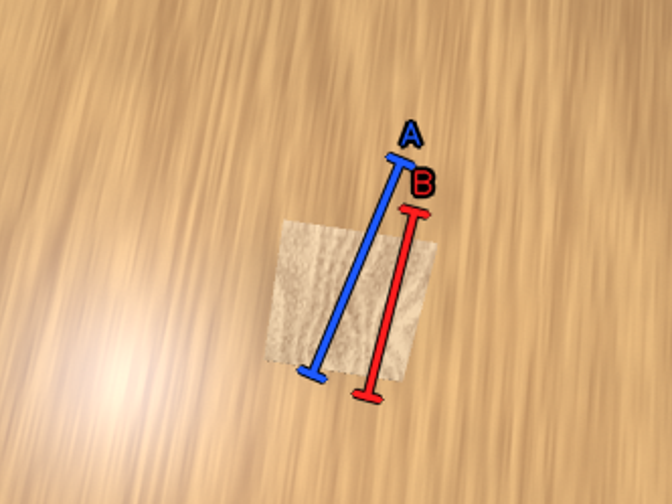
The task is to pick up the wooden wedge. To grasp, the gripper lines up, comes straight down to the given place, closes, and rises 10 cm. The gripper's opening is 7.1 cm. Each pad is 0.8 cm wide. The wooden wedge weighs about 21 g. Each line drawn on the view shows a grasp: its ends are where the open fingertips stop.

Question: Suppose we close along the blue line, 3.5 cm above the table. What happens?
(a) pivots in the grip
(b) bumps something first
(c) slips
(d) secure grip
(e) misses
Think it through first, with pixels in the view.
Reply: Open fingertips: (312, 374) and (400, 161)
Way in: clear.
Between the pads: nothing. They close 0.5 cm short of it.
Answer: e
